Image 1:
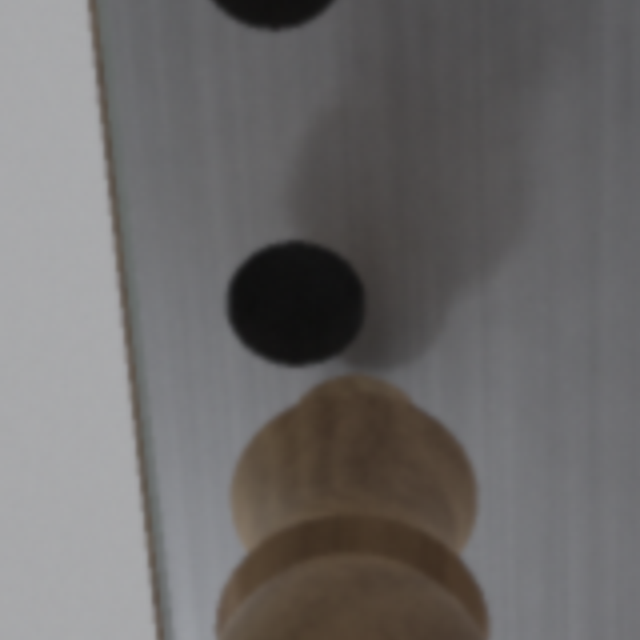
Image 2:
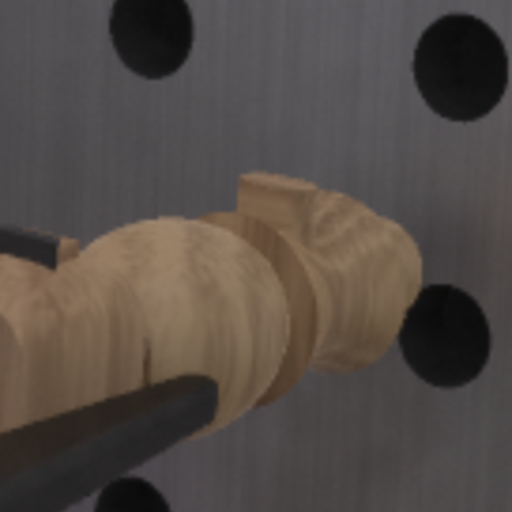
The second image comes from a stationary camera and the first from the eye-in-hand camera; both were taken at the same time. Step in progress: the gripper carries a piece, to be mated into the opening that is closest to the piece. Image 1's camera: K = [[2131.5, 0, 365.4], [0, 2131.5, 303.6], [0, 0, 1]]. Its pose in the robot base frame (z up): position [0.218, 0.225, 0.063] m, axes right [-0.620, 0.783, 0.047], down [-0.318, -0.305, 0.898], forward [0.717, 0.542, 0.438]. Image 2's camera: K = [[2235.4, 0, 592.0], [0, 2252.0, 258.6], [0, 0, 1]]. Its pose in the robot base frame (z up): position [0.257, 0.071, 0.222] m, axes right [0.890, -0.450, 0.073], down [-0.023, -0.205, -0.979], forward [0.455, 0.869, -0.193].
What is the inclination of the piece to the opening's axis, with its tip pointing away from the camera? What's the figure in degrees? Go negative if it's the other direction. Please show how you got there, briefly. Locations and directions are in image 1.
If it were straight, the piece would be seen about 29° from end-on
It's seen about 29° from end-on
Its rear end leans 29 - 29 = 0°
=> 0
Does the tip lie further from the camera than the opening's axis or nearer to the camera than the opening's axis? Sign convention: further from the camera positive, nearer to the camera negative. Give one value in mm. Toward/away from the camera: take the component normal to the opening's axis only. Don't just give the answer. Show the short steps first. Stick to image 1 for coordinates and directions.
Image 1: tip at (355, 432), opening at (295, 304)
Image 2: tip at (378, 267), opening at (443, 336)
Let g be the gap along the axis, d the offset away from image 1's camera, and s the offset to the right in image 1
s ≈ 6.3 mm
In image 1 it looks 11.9 mm out along the axis: 0.44 g + 0.9 d - 0.03 s = 11.9
In image 2 it looks 4.8 mm out along the axis: 0.51 g - 0.46 d + 0.73 s = 4.8
Solving: g = 8.7 mm, d = 9.2 mm
=> 9.2
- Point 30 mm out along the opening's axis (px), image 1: (284, 458)
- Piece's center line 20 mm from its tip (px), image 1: (353, 544)
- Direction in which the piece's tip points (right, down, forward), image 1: [0.00, -0.44, 0.90]
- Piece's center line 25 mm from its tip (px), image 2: (271, 299)
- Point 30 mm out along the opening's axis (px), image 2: (324, 380)
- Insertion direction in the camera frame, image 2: [0.42, -0.15, 0.90]
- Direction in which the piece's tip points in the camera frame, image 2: [0.42, -0.15, 0.90]
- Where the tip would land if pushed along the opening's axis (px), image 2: (411, 257)
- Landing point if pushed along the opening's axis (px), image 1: (356, 389)
